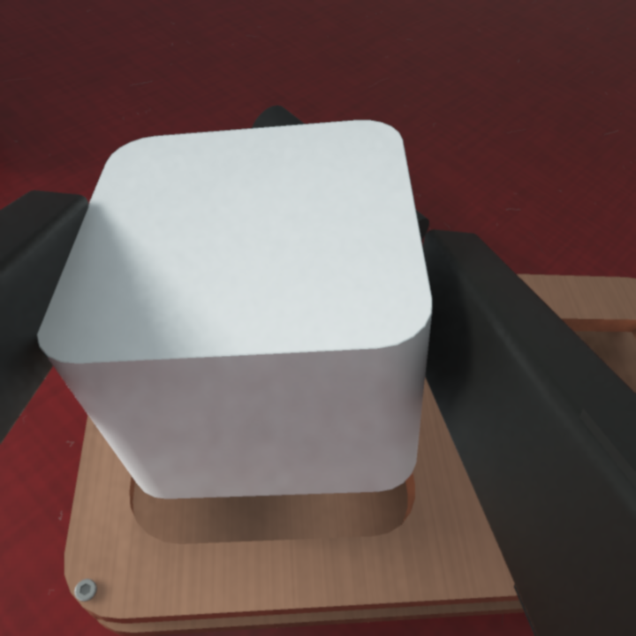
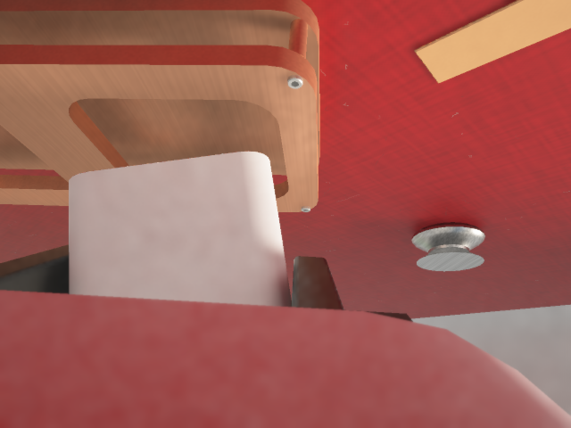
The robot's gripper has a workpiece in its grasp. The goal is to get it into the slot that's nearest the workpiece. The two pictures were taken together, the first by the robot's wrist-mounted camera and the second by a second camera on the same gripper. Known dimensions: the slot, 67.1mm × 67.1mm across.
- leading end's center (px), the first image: (277, 373)
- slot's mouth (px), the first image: (274, 404)
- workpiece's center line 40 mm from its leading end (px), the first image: (248, 245)
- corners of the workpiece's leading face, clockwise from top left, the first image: (174, 289), (394, 276), (421, 490), (126, 500)
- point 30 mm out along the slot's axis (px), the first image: (284, 339)
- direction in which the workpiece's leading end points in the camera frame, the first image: [0.09, 0.66, 0.75]
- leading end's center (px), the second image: (187, 197)
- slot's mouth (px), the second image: (193, 158)
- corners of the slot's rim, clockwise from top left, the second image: (51, 98), (275, 100), (290, 200), (140, 196)
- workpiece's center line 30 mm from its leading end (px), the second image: (195, 281)
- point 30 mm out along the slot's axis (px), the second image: (180, 235)
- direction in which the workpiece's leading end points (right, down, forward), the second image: [-0.16, -0.94, 0.29]
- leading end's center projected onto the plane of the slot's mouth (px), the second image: (194, 158)
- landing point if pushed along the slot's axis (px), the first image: (272, 405)
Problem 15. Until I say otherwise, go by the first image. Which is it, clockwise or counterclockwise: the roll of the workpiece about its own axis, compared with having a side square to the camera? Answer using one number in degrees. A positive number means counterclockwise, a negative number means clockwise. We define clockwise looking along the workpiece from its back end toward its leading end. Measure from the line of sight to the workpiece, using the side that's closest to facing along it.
-13
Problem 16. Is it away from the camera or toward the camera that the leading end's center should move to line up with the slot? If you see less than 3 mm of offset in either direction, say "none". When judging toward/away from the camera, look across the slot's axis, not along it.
none
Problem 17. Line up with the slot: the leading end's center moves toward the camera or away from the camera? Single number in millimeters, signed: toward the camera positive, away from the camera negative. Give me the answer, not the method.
0
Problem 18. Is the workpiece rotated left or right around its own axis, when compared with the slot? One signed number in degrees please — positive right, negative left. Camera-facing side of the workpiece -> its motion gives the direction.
-5
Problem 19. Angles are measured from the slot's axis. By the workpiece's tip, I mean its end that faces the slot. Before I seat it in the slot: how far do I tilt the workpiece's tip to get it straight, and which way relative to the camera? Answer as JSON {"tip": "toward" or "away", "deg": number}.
{"tip": "away", "deg": 4}
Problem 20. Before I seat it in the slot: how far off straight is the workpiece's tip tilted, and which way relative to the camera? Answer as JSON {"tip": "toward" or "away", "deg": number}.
{"tip": "toward", "deg": 4}
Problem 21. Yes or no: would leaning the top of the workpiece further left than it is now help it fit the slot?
no
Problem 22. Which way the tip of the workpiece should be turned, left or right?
It should be turned to the left.
